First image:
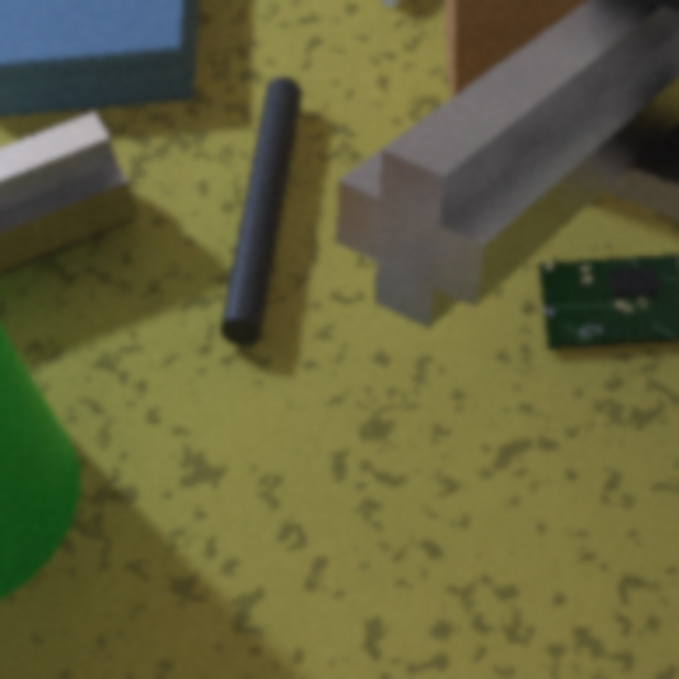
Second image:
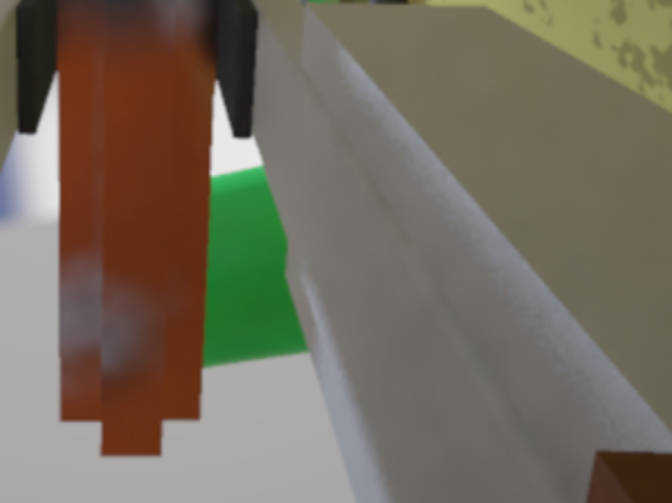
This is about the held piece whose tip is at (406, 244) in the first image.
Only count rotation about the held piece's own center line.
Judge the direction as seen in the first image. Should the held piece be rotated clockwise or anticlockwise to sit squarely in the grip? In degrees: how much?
anticlockwise, 2.1°
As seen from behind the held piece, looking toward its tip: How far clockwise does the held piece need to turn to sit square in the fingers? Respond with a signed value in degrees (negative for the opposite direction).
2.1
